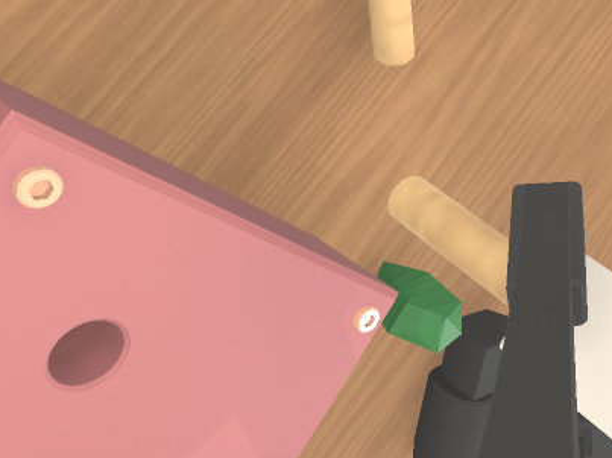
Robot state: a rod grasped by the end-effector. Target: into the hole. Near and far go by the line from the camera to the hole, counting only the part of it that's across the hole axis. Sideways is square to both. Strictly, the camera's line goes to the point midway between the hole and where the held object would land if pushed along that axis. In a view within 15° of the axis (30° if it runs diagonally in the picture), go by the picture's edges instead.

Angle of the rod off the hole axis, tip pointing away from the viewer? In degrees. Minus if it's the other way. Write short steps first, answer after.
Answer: If it were straight, the rod would be seen about 49° from end-on
It's seen about 52° from end-on
Its rear end leans 52 - 49 = 3° away from the viewer, so its tip points toward the viewer
Answer: -3
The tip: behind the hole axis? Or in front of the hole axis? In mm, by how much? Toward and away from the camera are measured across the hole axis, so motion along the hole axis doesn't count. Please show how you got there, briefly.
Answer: Tip at (403, 194), hole at (89, 355)
Gap along the axis ≈ 7.4 mm
Pushed straight in, it lands at (368, 174)
Its miss has a component of 92.0 px away from the viewer
Scale that way ≈ 6.04 px/mm
Offset = 92.0 / 6.04 = 15.2 mm
Answer: behind, 15.2 mm
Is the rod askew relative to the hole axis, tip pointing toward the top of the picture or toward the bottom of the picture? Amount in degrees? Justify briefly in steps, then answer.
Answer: Tip at (403, 194)
30 mm back along its center line: (567, 316)
If it were straight, that would be at (575, 292)
The difference has a component of 21.3 px toward the bottom of the picture
At about 8.6 px/mm, that's 21.3 / 8.6 = 2.5 mm
Its rear end leans asin(2.5 / 30) = 5° that way, so its tip points toward the top of the picture
Answer: up, 5°
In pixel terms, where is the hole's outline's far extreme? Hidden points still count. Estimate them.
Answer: (115, 367)
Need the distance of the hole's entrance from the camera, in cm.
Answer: 10.7 cm
